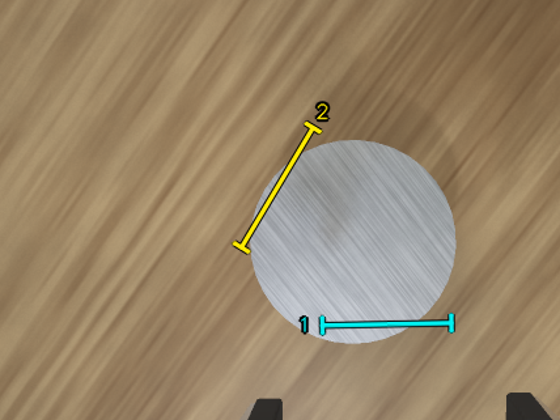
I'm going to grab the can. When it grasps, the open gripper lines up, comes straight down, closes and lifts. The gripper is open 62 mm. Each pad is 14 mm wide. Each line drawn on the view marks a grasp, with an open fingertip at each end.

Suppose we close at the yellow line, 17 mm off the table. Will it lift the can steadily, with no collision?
No.
